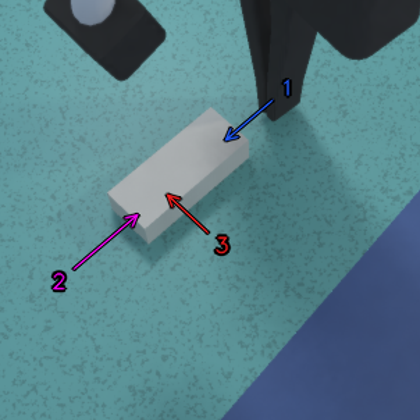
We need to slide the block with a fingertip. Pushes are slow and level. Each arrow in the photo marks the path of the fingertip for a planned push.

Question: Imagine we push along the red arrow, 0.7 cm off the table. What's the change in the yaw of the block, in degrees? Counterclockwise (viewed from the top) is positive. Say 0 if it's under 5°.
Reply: -20
